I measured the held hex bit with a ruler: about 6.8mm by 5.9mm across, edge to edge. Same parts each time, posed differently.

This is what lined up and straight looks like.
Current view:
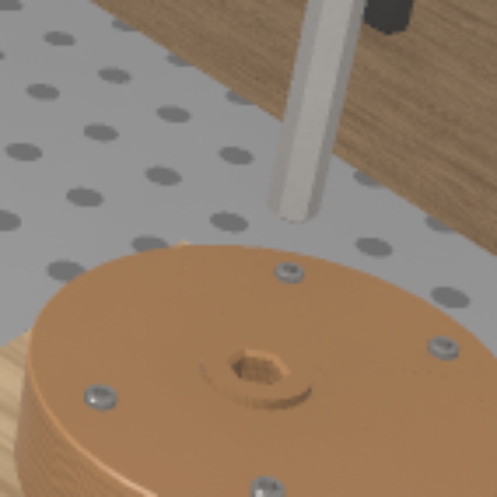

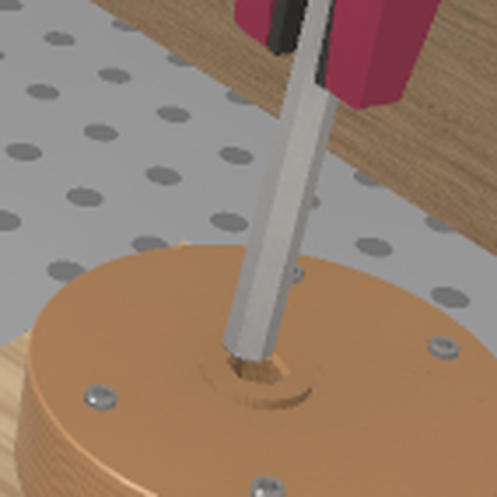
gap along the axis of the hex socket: 1.8 mm

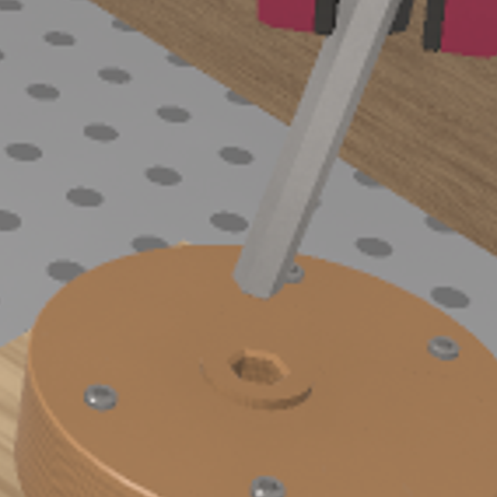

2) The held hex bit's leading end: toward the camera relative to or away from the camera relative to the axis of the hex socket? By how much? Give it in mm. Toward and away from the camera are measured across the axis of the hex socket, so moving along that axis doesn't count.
away, 2.4 mm
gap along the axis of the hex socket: 10.8 mm

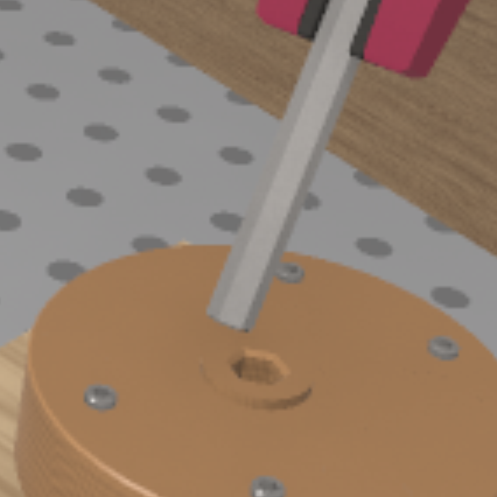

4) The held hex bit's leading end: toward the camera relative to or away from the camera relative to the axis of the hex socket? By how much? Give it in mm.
away, 5.6 mm
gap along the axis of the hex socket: 2.0 mm

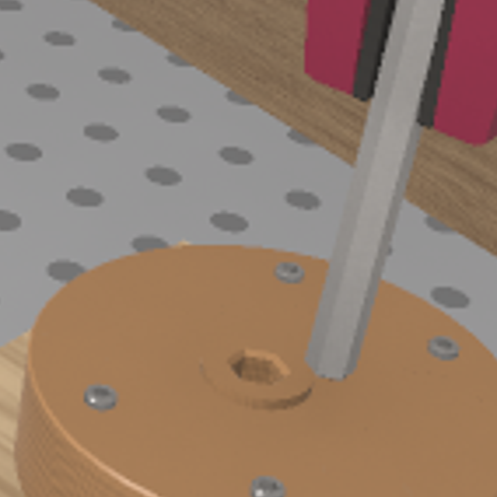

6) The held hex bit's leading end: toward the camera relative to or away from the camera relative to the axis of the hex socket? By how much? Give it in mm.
toward, 0.5 mm
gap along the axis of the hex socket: 2.7 mm

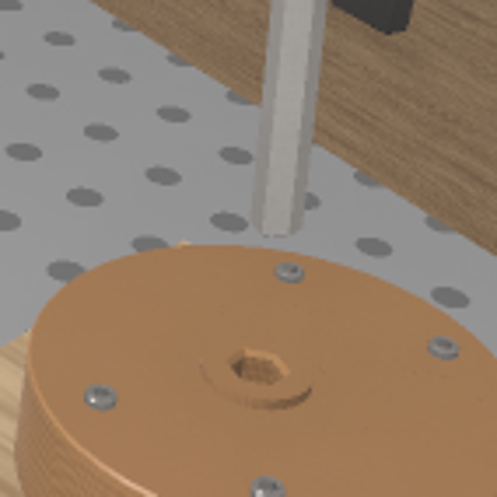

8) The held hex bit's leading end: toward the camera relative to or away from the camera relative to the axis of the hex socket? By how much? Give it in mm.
away, 2.1 mm
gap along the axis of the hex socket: 19.9 mm

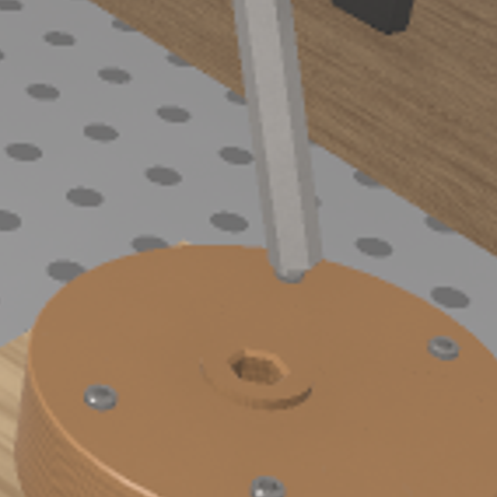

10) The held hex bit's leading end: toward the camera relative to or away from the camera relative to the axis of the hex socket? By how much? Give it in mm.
toward, 7.2 mm
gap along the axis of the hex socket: 20.8 mm

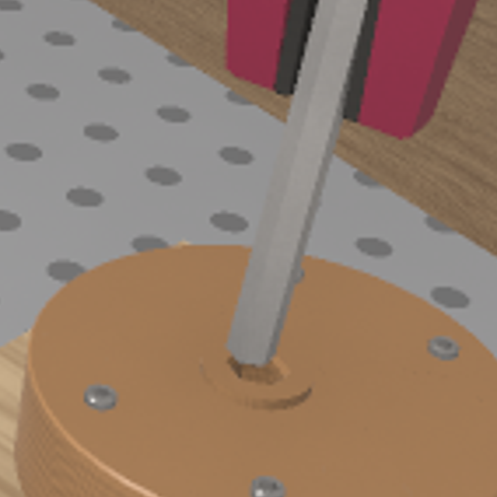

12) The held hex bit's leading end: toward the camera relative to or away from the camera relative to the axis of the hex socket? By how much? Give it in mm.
away, 2.1 mm
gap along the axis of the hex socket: 0.3 mm
